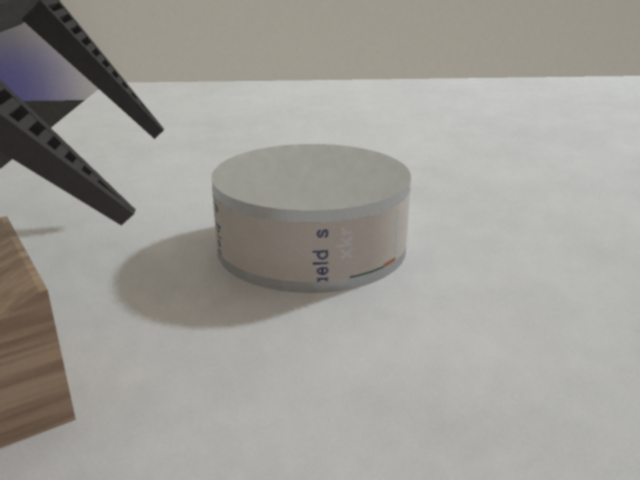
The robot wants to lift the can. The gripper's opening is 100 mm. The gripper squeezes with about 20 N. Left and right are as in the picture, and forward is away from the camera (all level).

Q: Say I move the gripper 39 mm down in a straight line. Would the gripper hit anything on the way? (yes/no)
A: yes
